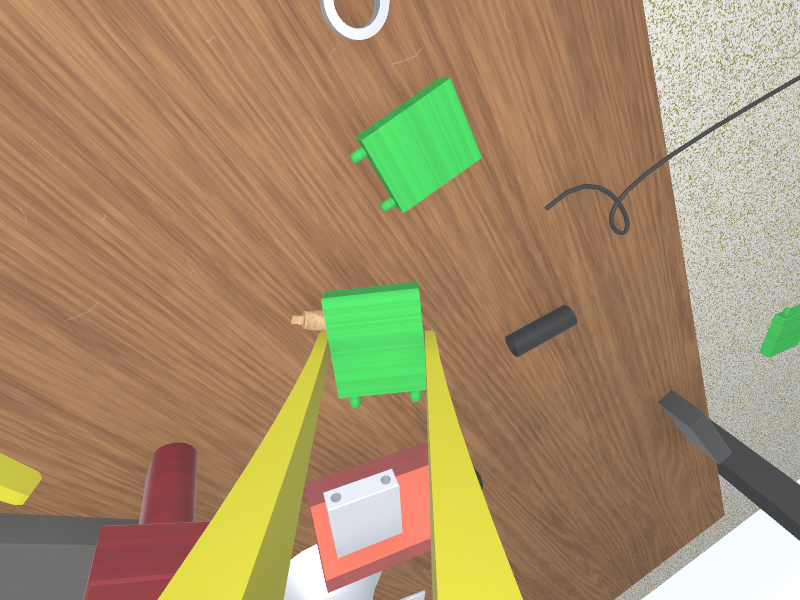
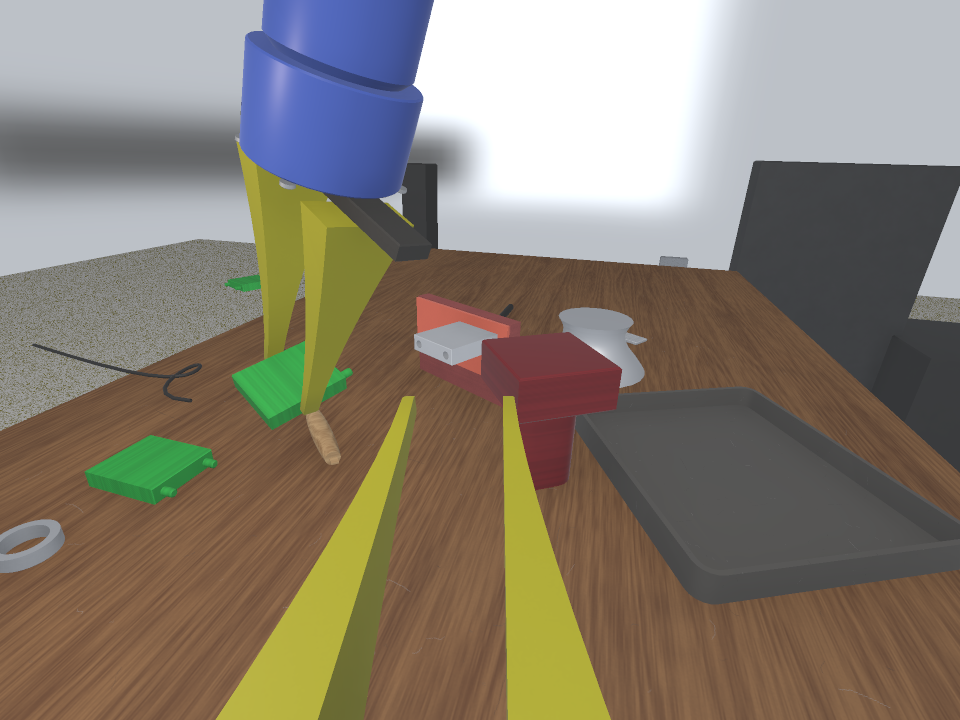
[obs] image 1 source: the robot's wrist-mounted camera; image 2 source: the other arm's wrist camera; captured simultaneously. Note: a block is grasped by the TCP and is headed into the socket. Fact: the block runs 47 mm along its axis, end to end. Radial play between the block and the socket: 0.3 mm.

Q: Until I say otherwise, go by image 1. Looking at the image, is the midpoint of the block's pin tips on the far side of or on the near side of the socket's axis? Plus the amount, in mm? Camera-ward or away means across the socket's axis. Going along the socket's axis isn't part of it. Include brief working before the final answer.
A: Image 1: leading end at (385, 402), socket at (361, 488)
Image 2: leading end at (337, 358), socket at (432, 349)
Let g be the gap along the axis, d the offset away from image 1's camera, and s the offset to the right in image 1
s ≈ 14.3 mm
In image 1 it looks 28.5 mm out along the axis: 0.59 g + 0.81 d - 0.05 s = 28.5
In image 2 it looks -10.9 mm across the axis (down is positive): 0.76 d - 0.65 s = -10.9
Solving: g = 52.4 mm, d = -2.1 mm
=> near side, 2.1 mm
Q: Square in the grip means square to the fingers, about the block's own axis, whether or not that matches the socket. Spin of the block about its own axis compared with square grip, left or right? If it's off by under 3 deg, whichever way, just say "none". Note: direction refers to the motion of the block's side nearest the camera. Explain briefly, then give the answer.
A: Across its leading end, its midline runs from (350, 406) to (421, 399)
Square in the fingers, that would run from (351, 405) to (421, 400)
So it's rolled about 2° right
=> none
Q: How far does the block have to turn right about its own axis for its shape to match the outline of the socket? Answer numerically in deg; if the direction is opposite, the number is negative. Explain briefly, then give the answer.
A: Across its leading end, its midline runs from (350, 406) to (421, 399)
Matched to the socket, that would run from (351, 412) to (418, 393)
So it's rolled about 19° left
=> 19
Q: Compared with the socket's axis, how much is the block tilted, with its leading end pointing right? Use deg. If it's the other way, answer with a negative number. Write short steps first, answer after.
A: Leading end at (385, 402)
30 mm back along its center line: (376, 332)
If it were straight, that would be at (380, 340)
The difference has a component of 3.1 px left
At about 2.77 px/mm, that's 3.1 / 2.77 = 1.1 mm
Its tail end leans asin(1.1 / 30) = 2° that way, so its leading end points right
=> 2
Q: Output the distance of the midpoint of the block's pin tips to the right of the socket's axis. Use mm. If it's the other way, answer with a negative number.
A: 14.3
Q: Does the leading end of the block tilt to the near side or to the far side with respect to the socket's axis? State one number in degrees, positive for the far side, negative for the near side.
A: -12
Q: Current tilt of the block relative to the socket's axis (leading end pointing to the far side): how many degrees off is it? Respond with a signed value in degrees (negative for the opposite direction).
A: -12
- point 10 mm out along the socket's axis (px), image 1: (359, 474)
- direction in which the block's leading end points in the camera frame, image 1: [0.11, 0.94, 0.33]
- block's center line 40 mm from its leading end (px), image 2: (264, 395)
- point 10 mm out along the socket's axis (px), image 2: (418, 354)
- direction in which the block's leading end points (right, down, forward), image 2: [0.69, -0.44, 0.57]
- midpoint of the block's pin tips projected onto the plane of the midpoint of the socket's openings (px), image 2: (417, 335)
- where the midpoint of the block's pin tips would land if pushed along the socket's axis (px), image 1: (392, 488)
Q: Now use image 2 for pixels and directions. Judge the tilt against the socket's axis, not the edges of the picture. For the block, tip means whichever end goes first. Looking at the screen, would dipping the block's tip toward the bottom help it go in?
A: Yes
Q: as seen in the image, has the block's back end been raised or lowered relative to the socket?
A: it's been lowered.
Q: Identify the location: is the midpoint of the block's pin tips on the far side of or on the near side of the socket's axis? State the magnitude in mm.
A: far side, 9.7 mm
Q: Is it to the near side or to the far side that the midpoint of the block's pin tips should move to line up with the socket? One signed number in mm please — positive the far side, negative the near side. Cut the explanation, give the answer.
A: -9.7
